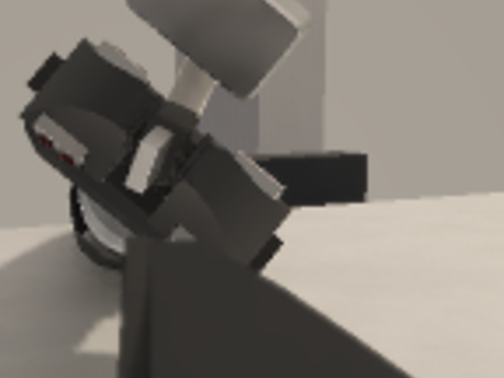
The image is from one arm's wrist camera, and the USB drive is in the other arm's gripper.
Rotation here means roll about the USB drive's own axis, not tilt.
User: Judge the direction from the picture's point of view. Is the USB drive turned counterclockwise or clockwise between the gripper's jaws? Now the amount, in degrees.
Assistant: 16.1 degrees counterclockwise
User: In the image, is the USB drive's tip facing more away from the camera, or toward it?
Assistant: toward
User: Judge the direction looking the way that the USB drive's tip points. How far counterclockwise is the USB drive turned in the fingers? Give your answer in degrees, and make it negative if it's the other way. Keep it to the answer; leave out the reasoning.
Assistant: -16.1
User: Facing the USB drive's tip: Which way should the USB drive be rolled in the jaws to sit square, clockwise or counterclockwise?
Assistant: clockwise
